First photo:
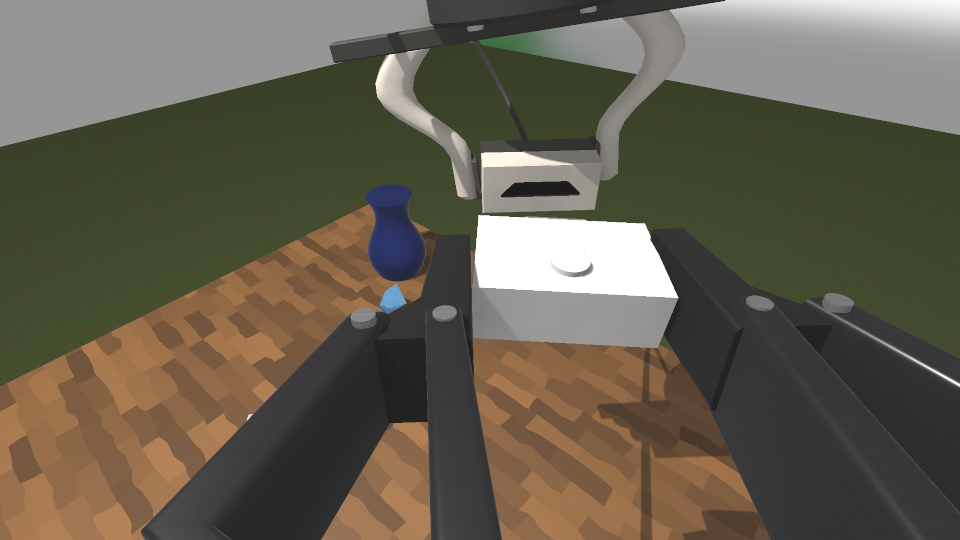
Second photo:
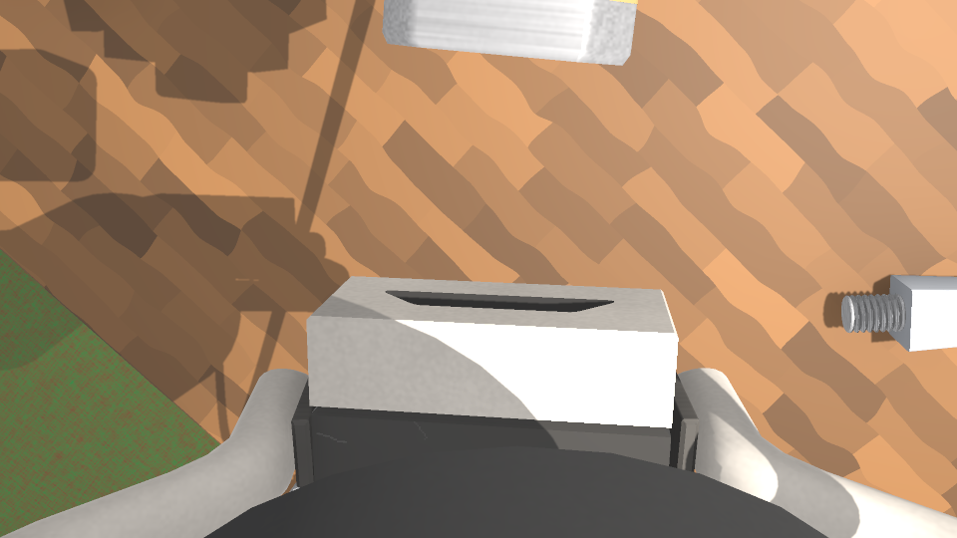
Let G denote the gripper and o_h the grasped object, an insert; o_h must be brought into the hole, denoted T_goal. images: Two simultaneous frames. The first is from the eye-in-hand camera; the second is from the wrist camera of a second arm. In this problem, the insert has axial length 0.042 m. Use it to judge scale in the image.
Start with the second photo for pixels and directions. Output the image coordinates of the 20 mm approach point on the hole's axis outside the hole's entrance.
(499, 145)
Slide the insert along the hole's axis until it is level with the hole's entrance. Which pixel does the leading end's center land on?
(495, 311)
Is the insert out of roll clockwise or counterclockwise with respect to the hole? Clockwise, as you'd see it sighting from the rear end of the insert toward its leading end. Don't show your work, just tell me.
Clockwise
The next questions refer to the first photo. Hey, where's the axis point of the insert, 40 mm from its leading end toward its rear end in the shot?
(568, 312)
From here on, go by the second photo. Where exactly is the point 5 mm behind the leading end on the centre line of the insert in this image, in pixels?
(504, 9)
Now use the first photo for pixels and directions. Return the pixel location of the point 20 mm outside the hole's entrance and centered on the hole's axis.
(548, 217)
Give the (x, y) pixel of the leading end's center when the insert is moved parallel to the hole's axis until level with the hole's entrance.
(540, 179)
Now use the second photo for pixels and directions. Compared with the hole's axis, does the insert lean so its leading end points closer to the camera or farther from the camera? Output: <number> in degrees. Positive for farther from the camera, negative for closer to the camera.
1
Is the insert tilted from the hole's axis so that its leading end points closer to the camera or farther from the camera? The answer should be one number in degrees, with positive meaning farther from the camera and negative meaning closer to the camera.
1
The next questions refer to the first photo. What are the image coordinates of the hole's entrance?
(540, 189)
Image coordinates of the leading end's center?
(554, 224)
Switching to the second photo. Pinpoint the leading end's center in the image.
(500, 54)
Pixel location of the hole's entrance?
(496, 301)
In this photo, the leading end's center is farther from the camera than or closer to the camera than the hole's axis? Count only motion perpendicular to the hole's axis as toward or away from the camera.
Closer
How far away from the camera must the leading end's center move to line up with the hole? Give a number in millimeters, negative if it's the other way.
4.2
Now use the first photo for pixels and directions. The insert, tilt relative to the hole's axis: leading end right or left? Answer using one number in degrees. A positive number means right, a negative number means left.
4
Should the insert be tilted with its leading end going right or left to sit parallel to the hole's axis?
Left
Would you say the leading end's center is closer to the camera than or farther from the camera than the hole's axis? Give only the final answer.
Closer
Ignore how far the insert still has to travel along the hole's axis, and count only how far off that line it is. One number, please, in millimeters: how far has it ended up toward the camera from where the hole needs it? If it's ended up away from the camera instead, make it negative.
+4.0 mm
